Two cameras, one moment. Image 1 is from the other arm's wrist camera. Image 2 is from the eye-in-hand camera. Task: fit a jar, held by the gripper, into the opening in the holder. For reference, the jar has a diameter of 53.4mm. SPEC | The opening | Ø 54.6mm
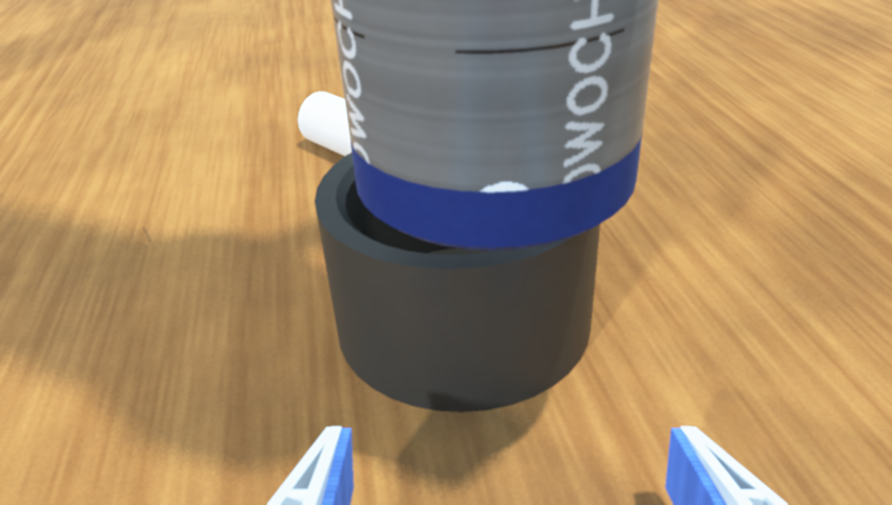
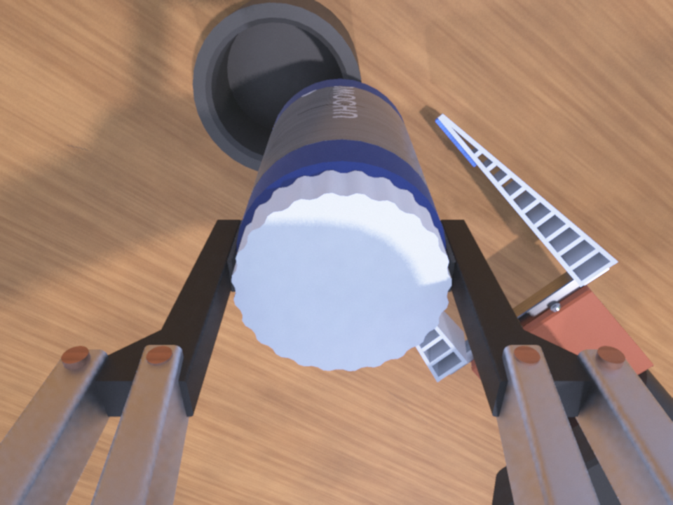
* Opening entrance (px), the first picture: [457, 184]
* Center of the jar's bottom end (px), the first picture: [494, 178]
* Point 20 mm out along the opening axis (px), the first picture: [454, 107]
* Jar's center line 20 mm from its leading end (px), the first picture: [493, 79]
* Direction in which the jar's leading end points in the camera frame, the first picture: [0.05, 0.82, 0.57]
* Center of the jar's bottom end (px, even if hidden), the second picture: [339, 147]
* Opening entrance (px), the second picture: [278, 96]
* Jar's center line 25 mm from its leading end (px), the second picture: [339, 172]
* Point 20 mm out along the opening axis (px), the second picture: [272, 111]
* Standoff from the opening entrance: 17.0 mm
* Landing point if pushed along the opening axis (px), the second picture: [339, 133]
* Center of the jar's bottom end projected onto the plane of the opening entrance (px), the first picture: [495, 250]
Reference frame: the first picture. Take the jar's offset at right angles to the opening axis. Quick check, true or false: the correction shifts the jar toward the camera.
False
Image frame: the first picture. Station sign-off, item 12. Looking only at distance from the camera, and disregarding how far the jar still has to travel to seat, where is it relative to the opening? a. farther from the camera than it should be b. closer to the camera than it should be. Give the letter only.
b
